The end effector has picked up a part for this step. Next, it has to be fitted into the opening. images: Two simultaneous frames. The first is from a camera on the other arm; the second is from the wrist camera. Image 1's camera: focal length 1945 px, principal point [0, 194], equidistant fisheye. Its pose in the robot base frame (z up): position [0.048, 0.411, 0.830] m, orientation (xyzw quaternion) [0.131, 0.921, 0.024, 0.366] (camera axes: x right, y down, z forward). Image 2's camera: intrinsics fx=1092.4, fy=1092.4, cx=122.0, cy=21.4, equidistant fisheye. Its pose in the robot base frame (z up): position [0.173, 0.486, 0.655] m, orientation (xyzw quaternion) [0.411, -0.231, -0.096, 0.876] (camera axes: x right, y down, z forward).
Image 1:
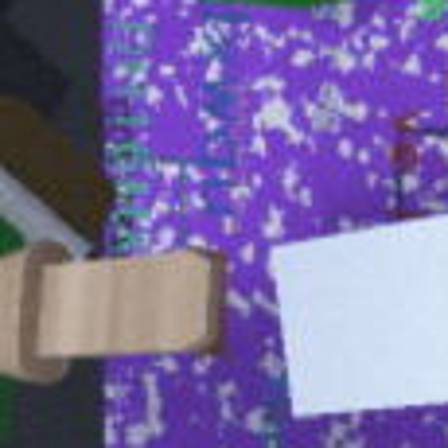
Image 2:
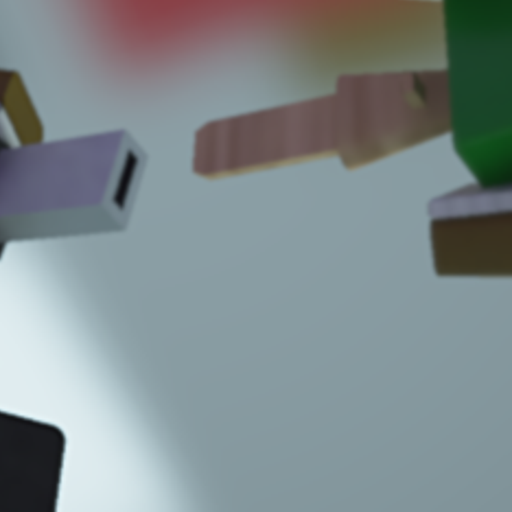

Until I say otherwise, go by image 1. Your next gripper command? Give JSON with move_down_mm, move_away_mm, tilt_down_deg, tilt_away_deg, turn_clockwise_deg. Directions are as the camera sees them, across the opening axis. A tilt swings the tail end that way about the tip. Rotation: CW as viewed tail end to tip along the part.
{"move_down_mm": 2.6, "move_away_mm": 0.5, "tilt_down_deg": 3, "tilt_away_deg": 0, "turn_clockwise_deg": 12}
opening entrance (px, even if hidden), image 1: [312, 327]
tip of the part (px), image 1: [213, 299]
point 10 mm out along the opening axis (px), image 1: [204, 342]
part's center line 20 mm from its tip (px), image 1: [25, 313]
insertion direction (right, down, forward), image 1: [0.57, -0.15, -0.80]
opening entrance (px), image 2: [125, 179]
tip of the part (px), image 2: [195, 153]
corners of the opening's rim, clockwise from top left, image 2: [129, 148], [138, 158], [122, 211], [112, 200]
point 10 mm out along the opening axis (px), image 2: [204, 168]
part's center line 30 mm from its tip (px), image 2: [466, 96]
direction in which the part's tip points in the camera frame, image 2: [-0.83, 0.23, 0.51]
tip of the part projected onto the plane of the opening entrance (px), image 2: [134, 162]
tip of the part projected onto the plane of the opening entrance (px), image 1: [301, 285]
